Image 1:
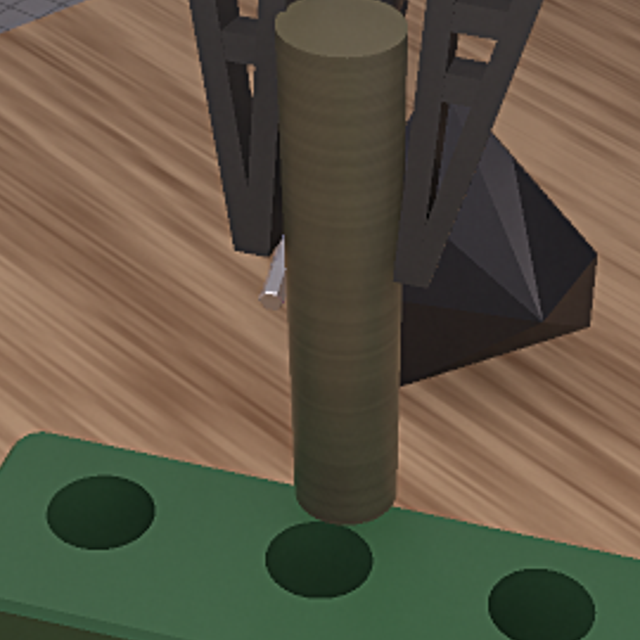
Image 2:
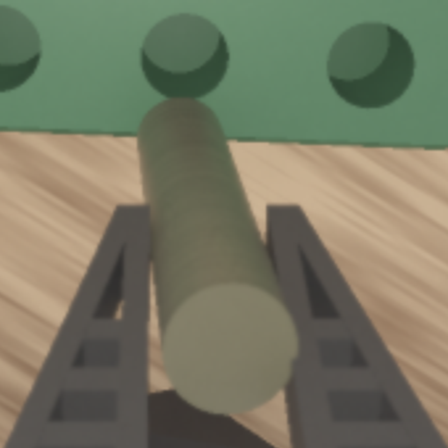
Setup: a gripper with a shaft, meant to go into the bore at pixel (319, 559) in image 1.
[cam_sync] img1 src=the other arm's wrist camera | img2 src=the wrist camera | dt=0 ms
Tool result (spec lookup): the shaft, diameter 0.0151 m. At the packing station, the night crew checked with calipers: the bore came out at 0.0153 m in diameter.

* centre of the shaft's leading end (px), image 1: (346, 490)
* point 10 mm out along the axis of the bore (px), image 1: (319, 508)
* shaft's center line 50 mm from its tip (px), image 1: (343, 184)
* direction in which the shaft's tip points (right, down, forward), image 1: [-0.06, 0.65, 0.76]
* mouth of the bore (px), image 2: (184, 57)
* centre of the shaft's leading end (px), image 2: (180, 139)
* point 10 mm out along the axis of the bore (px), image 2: (187, 71)
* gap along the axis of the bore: 0.4 mm
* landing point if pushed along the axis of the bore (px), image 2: (180, 138)
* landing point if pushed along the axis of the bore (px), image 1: (346, 492)

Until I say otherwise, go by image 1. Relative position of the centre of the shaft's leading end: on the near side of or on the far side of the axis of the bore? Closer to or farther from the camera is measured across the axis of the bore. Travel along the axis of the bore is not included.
far side

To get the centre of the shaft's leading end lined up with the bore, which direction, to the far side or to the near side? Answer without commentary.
near side

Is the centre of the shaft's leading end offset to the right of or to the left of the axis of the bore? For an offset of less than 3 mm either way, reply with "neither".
right

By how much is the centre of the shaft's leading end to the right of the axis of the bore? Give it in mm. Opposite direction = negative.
3.6

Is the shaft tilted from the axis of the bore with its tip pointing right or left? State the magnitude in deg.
right, 2°

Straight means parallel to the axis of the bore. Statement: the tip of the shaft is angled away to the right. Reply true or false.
true

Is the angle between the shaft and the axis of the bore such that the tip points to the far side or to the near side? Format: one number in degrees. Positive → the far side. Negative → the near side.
-1
